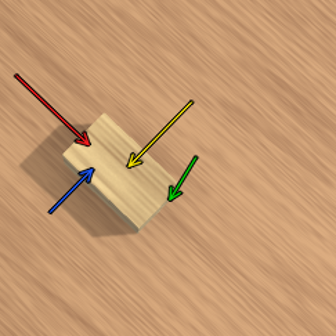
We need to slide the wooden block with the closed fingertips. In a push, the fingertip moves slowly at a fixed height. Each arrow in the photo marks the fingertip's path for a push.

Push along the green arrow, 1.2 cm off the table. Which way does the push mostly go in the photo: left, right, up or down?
down

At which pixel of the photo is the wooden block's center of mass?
[121, 174]

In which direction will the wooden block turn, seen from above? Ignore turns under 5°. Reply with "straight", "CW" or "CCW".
CW
